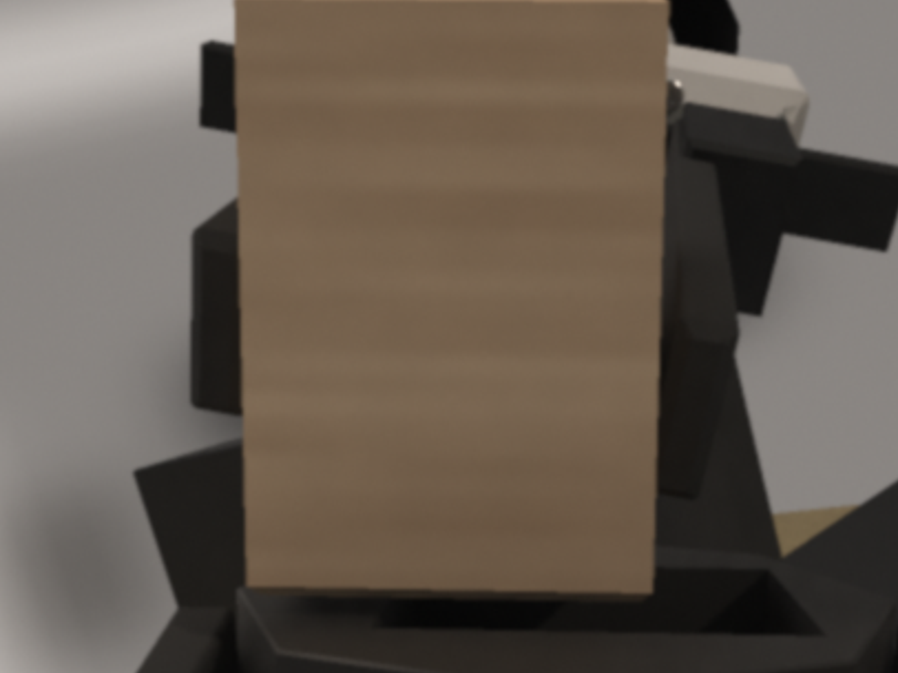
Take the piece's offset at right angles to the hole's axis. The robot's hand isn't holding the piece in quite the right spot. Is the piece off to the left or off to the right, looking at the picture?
It's off to the left.

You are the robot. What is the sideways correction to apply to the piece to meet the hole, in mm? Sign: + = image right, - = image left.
+12.3 mm

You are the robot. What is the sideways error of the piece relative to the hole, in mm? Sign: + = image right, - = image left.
-12.3 mm
